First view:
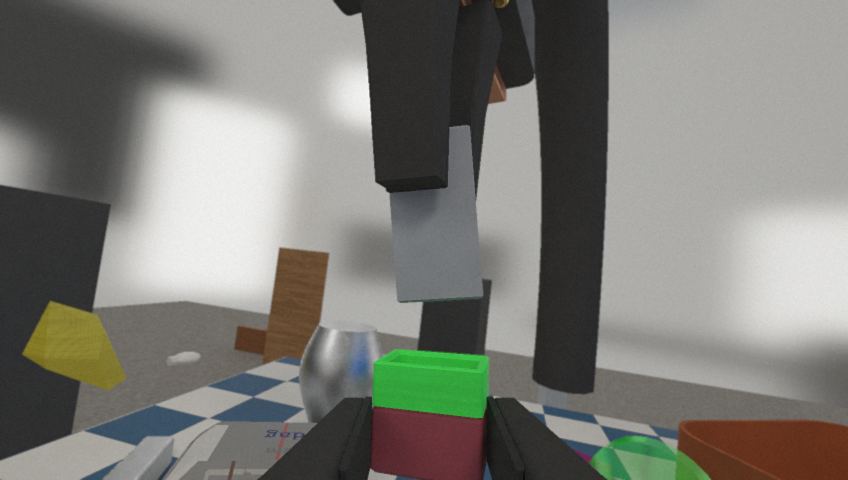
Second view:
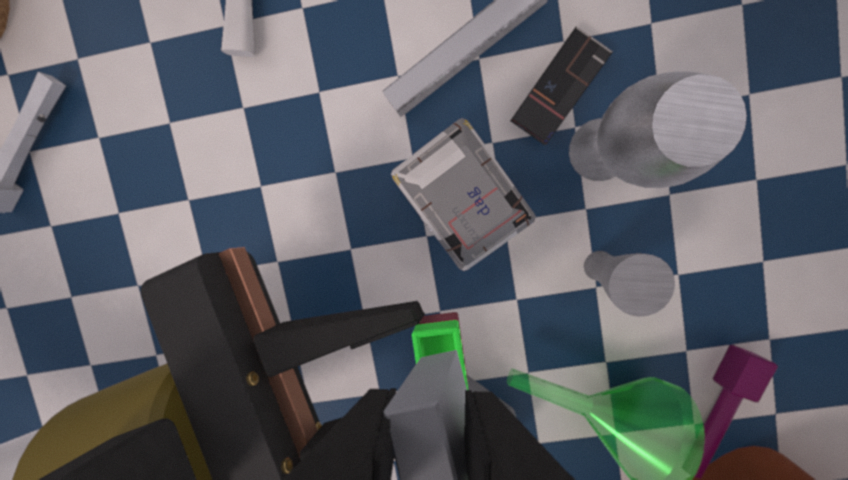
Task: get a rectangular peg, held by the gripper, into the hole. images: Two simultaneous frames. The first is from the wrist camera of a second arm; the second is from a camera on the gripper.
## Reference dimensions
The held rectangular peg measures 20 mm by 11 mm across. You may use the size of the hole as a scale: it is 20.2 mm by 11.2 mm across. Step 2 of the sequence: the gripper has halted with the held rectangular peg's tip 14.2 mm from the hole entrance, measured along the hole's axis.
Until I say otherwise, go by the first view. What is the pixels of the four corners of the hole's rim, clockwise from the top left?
(385, 360), (400, 350), (479, 357), (473, 367)
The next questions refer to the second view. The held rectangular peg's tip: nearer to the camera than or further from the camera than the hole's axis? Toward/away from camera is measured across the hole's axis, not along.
further
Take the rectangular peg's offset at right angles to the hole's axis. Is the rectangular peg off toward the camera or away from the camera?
away from the camera
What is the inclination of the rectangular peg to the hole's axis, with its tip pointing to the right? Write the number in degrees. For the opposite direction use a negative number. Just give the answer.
6
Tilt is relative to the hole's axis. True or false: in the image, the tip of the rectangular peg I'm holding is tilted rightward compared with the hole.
True
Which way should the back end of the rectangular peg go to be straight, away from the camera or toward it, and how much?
Away from the camera, 3 degrees.
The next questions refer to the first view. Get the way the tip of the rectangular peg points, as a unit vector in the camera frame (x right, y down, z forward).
[0.08, 1.00, -0.02]
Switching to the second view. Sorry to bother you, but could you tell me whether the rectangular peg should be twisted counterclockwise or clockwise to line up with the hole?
Clockwise
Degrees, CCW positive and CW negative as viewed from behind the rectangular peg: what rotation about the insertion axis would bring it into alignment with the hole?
-7°
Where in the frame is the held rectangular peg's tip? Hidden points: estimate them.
(447, 387)
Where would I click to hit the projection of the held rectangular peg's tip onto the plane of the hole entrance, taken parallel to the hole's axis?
(448, 369)
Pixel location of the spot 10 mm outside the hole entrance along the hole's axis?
(439, 378)
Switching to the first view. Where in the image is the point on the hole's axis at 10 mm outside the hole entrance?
(434, 315)
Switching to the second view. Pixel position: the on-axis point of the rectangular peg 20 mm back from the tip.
(437, 415)
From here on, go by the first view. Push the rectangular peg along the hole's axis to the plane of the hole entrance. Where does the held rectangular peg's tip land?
(440, 356)
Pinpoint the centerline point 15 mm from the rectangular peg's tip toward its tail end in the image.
(437, 237)
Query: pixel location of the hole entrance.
(433, 358)
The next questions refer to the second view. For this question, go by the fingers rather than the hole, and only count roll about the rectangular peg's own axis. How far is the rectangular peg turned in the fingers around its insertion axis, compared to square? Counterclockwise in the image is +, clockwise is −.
16°
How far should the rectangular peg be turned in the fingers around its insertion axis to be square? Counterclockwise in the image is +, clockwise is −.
-16°
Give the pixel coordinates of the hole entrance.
(440, 366)
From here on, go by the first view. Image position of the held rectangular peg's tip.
(441, 297)
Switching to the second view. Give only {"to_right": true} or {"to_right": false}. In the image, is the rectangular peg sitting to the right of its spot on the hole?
{"to_right": true}
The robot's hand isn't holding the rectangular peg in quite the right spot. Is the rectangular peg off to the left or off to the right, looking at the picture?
It's off to the right.
